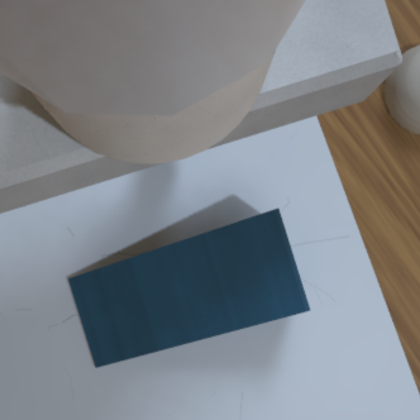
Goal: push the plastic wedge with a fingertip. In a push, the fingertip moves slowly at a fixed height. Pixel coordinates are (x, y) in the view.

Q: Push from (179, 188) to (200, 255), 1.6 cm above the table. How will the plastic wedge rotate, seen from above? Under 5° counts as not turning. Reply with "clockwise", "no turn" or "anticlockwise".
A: no turn
